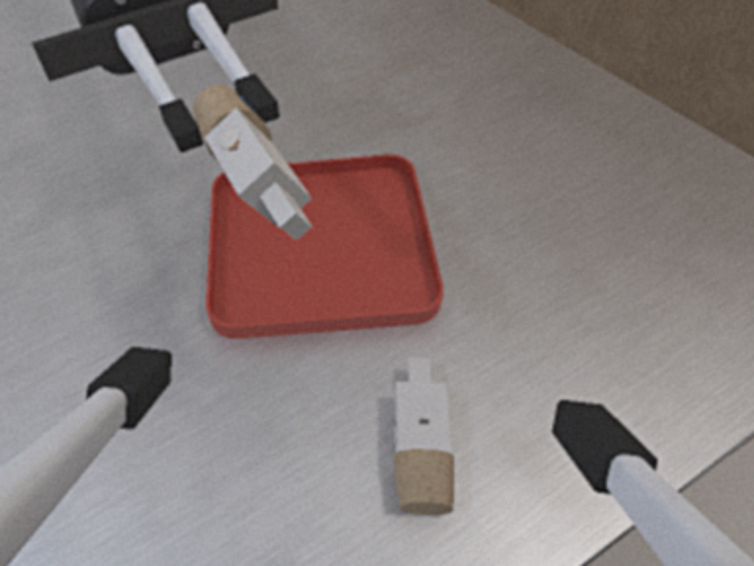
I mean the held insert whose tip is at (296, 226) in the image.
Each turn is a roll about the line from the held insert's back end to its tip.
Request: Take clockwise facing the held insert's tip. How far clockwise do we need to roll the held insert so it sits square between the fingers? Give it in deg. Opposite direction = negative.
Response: 29
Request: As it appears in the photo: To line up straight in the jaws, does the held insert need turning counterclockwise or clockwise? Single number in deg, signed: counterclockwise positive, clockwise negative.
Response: -29
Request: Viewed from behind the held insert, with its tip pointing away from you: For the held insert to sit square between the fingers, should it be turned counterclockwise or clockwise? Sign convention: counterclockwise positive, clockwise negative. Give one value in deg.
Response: 29
